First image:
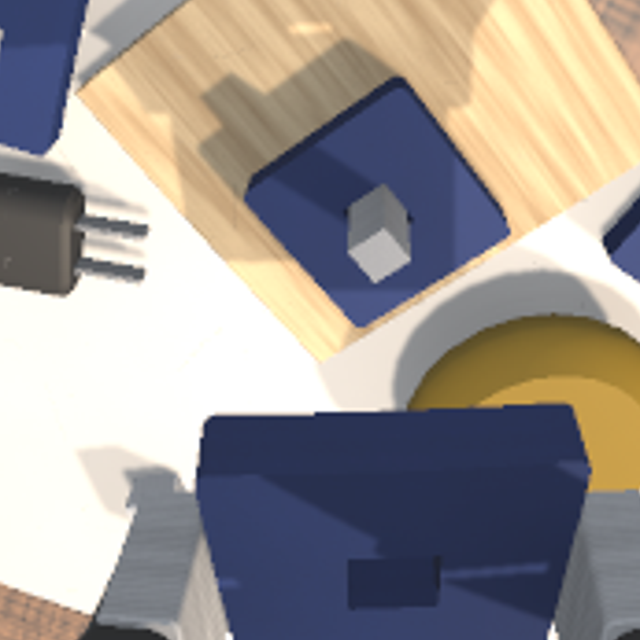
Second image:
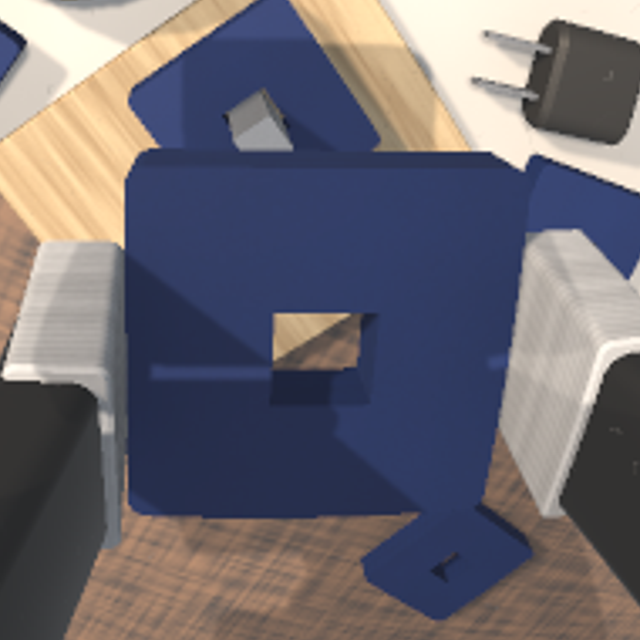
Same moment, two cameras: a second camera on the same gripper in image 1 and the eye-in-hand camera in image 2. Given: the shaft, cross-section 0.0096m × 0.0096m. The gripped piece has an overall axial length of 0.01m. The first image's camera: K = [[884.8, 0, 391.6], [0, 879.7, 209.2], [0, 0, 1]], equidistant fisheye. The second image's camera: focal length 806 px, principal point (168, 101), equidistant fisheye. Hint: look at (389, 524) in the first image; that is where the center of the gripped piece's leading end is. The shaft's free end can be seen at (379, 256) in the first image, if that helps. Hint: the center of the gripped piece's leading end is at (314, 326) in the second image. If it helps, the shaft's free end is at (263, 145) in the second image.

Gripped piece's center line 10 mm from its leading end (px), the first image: (393, 583)
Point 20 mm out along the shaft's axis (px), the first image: (381, 305)
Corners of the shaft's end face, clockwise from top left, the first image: (347, 252), (384, 227), (411, 260), (374, 283)
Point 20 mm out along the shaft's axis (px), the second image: (272, 174)
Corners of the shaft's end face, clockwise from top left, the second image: (233, 140), (269, 115), (294, 149), (257, 174)
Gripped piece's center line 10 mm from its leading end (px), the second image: (323, 360)
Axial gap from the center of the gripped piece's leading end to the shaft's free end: 78.6 mm
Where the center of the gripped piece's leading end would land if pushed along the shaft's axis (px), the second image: (262, 146)
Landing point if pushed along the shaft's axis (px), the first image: (380, 254)
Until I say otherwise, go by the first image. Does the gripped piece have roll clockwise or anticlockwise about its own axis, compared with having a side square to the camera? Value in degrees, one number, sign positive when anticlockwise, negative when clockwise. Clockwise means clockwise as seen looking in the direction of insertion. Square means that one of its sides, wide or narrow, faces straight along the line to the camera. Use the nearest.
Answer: -3
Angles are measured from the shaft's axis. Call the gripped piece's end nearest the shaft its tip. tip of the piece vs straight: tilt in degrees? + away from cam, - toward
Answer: -6°
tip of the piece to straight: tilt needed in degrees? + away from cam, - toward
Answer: +6°
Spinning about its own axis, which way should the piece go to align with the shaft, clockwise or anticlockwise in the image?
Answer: It should go anticlockwise.
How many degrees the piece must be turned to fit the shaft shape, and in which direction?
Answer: 36° counterclockwise
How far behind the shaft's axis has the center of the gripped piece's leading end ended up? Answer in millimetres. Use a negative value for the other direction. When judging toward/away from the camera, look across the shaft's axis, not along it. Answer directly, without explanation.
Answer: -0.3
